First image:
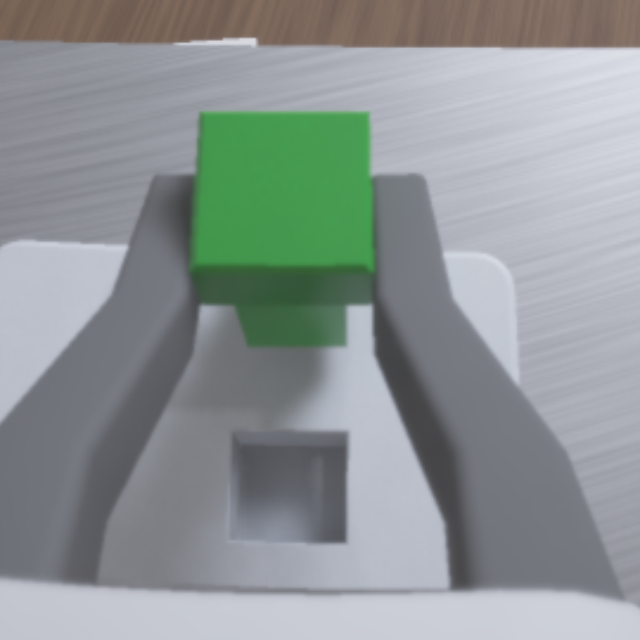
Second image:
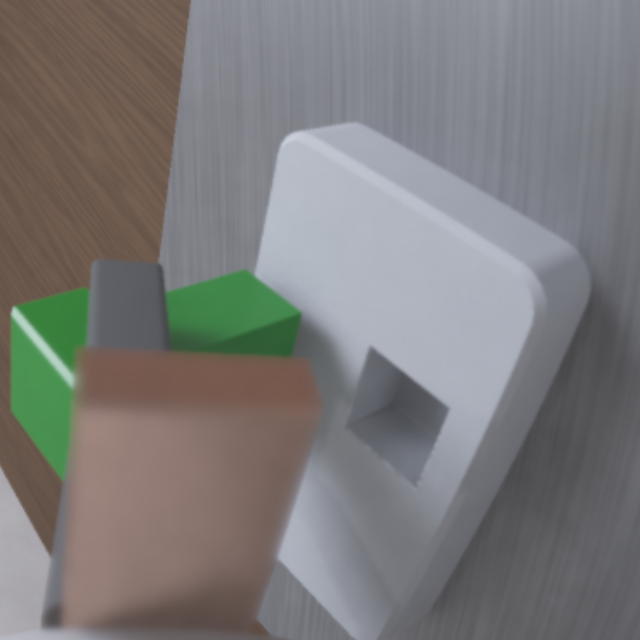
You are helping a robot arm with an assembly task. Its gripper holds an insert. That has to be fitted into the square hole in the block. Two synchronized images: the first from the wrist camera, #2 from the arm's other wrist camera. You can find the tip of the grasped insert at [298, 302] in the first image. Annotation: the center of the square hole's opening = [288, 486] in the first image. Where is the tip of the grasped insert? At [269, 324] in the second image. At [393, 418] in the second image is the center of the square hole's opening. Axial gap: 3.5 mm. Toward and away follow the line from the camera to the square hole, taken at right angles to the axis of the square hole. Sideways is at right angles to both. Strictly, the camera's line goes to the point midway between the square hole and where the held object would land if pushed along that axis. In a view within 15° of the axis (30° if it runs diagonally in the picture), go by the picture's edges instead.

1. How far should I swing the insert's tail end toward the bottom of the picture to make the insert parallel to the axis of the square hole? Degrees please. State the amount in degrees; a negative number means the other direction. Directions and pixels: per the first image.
0
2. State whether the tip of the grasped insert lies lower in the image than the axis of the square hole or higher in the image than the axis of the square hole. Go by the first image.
higher
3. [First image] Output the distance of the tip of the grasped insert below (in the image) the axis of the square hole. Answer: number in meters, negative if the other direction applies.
-0.0349
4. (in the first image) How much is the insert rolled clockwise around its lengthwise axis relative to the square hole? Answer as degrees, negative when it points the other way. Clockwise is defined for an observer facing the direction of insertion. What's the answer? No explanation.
-1
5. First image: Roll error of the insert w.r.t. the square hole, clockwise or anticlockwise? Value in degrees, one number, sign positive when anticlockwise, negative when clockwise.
1
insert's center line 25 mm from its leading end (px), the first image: [291, 258]
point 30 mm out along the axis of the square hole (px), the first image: [278, 460]
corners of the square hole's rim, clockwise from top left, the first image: [232, 429], [347, 432], [345, 543], [228, 540]
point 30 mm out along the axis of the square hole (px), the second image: [280, 475]
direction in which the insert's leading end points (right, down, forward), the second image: [0.85, -0.21, 0.49]
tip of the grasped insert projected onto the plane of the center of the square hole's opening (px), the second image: [281, 320]
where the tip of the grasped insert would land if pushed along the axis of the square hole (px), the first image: [298, 307]
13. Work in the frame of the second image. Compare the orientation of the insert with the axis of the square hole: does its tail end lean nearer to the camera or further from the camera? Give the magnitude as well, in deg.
0 deg
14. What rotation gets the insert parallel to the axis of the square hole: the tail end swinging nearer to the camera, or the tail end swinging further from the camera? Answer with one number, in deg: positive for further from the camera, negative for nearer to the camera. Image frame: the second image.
0
